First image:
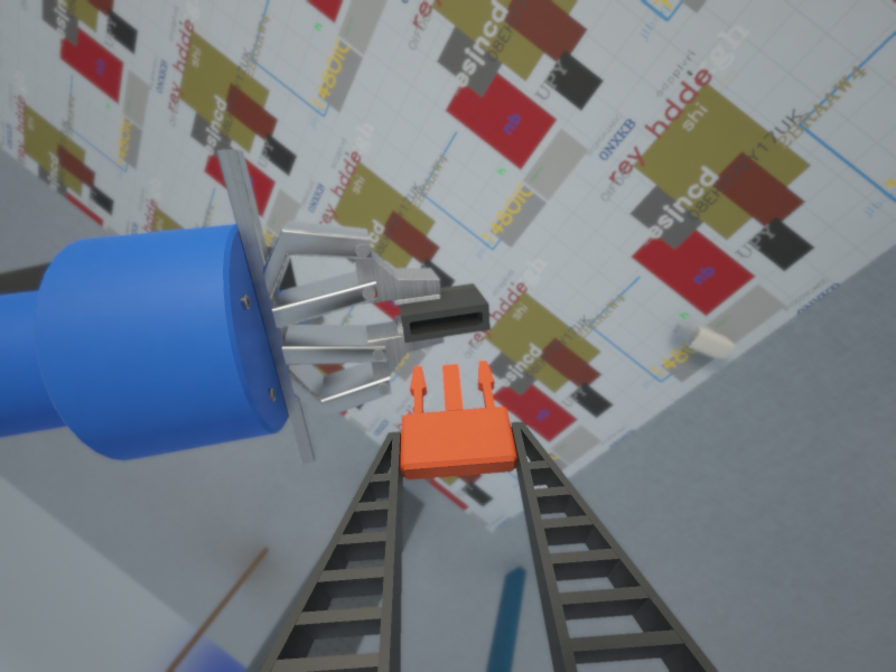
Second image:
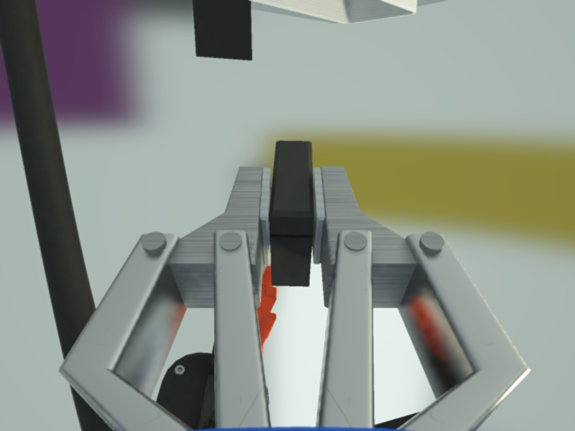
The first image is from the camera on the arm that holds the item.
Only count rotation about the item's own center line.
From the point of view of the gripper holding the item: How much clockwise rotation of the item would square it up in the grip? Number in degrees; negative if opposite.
0

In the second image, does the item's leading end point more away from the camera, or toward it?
Toward
